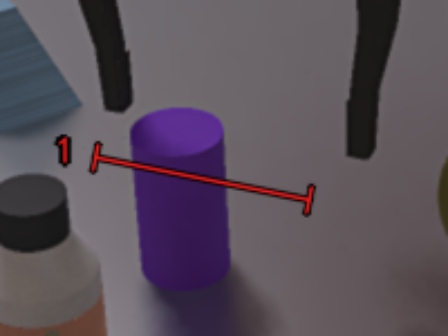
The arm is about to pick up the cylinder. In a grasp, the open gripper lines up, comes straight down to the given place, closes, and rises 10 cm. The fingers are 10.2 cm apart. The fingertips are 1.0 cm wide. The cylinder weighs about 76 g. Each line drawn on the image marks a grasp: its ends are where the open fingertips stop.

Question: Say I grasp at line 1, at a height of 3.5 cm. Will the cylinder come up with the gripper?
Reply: No.
